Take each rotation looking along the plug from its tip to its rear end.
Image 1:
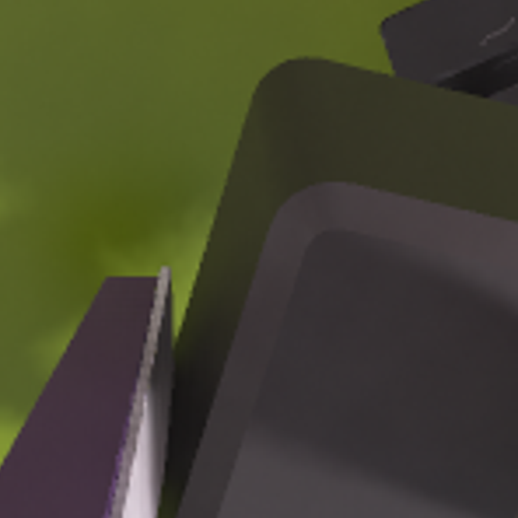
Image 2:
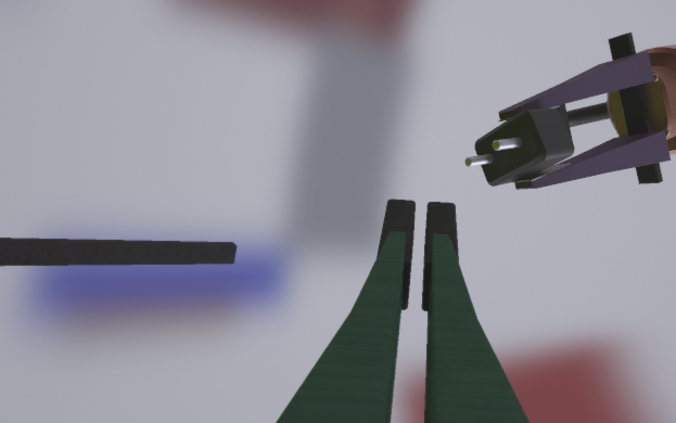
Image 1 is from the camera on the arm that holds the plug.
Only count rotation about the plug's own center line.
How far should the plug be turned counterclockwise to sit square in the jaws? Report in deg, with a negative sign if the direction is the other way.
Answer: -17
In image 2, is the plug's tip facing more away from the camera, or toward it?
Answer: Toward
